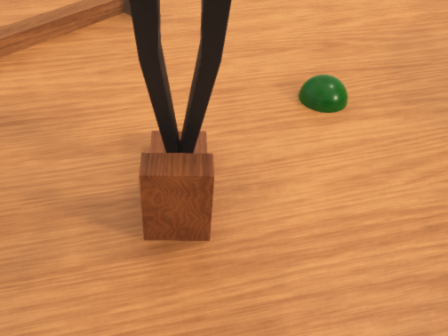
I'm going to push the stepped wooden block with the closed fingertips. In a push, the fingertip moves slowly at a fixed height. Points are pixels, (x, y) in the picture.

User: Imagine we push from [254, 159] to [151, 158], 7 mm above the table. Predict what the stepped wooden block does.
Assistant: It slides, and turns counterclockwise by about 45° (seen from above).
